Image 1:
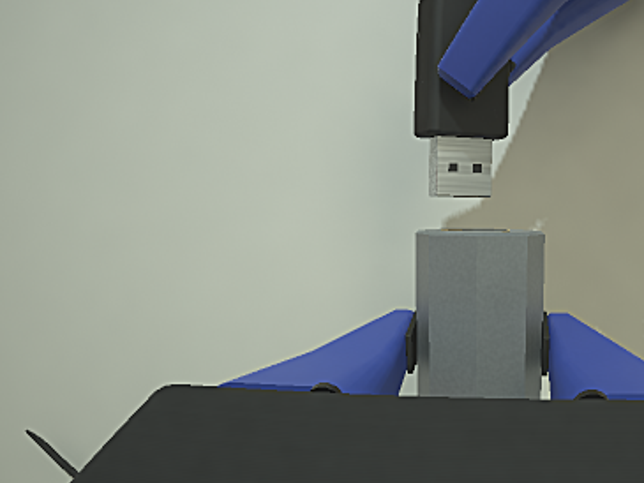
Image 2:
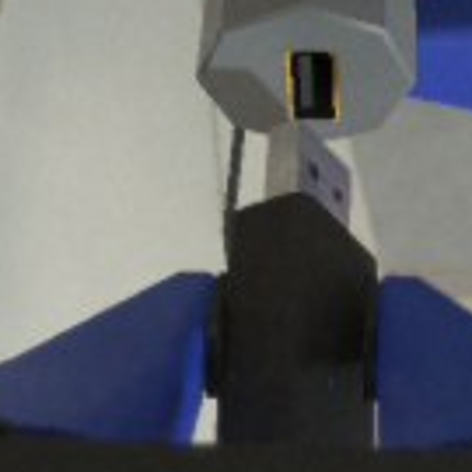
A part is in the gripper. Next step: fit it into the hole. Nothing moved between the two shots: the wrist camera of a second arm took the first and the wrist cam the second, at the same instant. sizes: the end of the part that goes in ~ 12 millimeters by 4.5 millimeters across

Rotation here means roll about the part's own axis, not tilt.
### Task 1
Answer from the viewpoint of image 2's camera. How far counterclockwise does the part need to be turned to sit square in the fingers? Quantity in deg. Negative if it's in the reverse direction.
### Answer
-29
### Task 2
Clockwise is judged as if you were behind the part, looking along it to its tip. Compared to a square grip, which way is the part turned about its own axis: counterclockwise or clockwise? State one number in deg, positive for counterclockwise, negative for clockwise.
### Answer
+29
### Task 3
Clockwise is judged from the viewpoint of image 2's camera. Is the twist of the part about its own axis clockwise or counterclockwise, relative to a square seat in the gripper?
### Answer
counterclockwise
